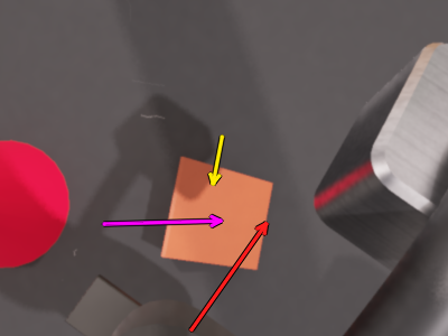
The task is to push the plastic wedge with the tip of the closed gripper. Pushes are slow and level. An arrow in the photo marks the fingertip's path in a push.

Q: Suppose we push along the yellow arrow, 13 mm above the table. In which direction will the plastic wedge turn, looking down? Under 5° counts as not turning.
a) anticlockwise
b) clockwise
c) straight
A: c

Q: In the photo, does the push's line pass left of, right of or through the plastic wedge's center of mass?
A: Through it

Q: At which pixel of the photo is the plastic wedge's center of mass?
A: (206, 214)

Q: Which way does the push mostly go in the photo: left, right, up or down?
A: down

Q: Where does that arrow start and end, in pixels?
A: From (222, 136) to (213, 183)
